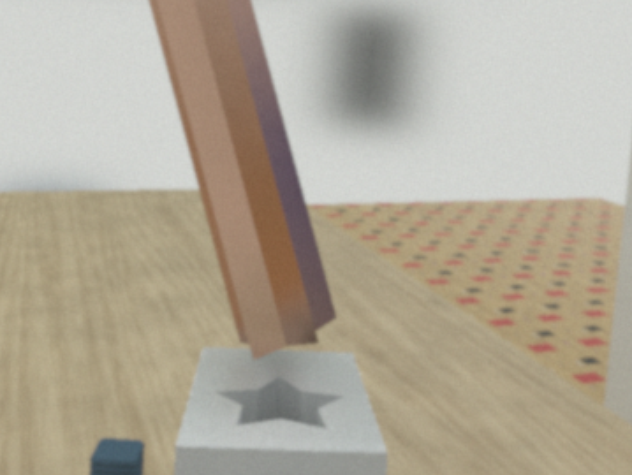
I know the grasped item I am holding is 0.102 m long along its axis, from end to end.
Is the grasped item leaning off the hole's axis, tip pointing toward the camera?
no

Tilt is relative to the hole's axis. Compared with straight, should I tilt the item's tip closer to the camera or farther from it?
Closer to the camera.

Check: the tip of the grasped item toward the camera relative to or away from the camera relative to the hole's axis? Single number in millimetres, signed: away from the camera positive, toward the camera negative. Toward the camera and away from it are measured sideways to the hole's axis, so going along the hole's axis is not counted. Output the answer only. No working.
20.8

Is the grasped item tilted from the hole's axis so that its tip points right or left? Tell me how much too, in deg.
18° right

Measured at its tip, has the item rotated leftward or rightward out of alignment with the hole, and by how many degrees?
Rightward, 18°

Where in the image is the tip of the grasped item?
(287, 335)

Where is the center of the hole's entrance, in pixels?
(280, 402)

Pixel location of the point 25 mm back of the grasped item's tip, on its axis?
(255, 217)

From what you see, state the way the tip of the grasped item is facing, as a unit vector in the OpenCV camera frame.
[0.26, 0.97, -0.01]

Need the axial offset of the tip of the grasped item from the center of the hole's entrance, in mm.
5.2

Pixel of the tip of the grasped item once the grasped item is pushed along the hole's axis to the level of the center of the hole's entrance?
(286, 361)
